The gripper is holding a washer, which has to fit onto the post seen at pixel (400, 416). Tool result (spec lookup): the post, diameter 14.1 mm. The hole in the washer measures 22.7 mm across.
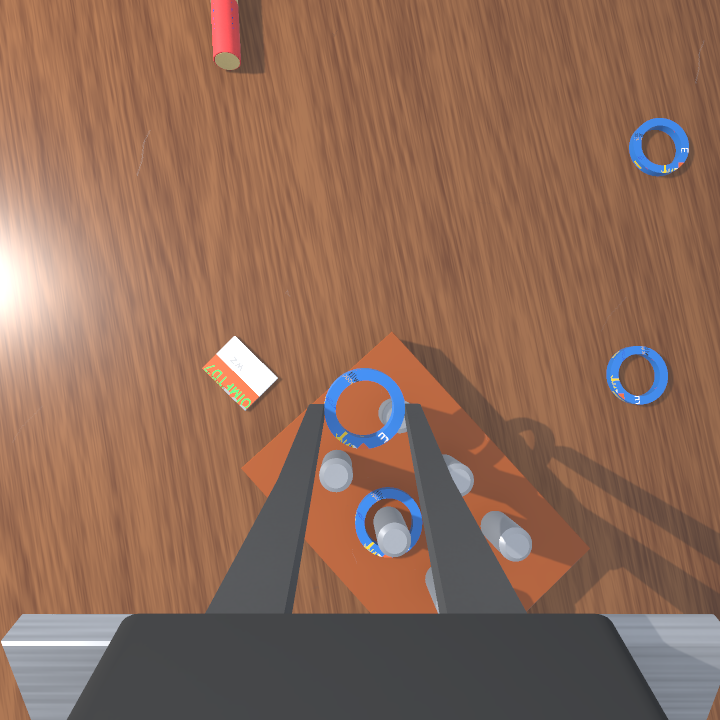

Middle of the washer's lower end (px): (363, 407)
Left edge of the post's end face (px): (388, 416)
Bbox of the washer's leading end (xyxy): [324, 368, 402, 445]
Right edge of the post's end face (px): (412, 416)
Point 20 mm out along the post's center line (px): (406, 420)
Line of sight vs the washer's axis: 14.1 deg
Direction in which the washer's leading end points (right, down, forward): [-0.10, -0.12, 0.99]
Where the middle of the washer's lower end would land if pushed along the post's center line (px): (362, 406)
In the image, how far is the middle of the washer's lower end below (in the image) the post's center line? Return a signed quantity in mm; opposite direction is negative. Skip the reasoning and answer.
-4
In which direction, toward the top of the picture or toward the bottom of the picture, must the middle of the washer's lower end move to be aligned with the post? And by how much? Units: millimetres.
Down, 4 mm
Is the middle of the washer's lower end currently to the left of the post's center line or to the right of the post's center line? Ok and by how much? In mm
Left, 16 mm
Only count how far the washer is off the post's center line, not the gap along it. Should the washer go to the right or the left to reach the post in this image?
The right
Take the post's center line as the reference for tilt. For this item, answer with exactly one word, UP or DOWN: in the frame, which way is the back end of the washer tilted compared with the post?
DOWN
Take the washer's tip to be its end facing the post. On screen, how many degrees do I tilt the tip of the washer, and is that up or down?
10.1°, down
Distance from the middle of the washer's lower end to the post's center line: 16 mm
